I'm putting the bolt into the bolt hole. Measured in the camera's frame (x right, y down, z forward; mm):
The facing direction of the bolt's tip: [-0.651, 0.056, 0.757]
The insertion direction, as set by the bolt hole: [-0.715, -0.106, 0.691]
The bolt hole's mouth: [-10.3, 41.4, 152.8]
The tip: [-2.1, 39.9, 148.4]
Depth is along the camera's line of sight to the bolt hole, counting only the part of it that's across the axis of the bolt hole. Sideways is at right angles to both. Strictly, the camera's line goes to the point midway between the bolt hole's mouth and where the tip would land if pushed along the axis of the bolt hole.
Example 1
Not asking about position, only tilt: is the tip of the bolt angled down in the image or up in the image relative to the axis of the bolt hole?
Down
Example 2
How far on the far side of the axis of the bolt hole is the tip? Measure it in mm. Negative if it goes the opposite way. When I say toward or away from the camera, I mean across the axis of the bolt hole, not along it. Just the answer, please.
1.1
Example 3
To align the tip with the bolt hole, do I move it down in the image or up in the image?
Down
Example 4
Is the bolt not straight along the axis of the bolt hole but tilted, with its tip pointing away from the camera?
Yes
